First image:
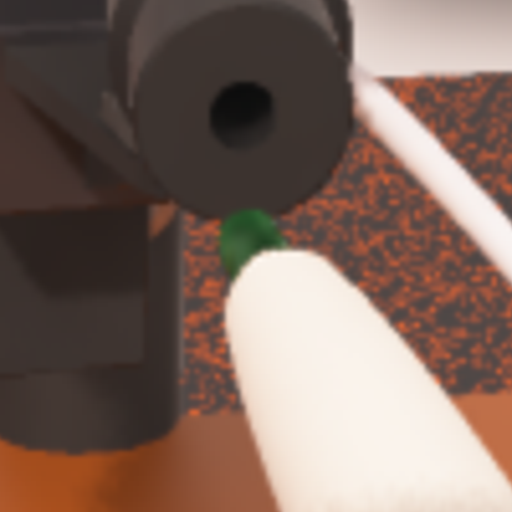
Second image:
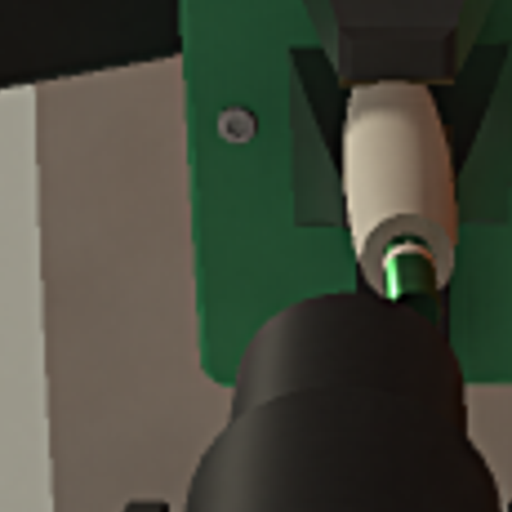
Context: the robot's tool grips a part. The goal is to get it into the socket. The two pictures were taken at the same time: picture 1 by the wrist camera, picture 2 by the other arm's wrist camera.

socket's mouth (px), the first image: (243, 116)
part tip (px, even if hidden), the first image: (246, 238)
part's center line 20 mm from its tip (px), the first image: (314, 363)
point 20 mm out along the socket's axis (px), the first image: (264, 225)
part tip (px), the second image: (414, 314)
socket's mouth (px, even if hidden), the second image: (350, 393)
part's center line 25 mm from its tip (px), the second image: (402, 212)
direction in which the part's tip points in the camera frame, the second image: [0.06, 0.17, -0.98]
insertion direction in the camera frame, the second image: [0.03, 0.28, -0.96]
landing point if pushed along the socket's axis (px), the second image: (415, 390)
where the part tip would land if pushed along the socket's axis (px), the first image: (236, 179)
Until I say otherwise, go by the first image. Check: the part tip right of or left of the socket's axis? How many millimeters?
1.1 mm left
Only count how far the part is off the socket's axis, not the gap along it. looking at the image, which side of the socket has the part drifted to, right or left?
left
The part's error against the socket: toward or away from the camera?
Away
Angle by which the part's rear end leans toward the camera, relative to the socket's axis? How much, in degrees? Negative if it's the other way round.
0
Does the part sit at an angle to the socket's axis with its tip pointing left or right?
left
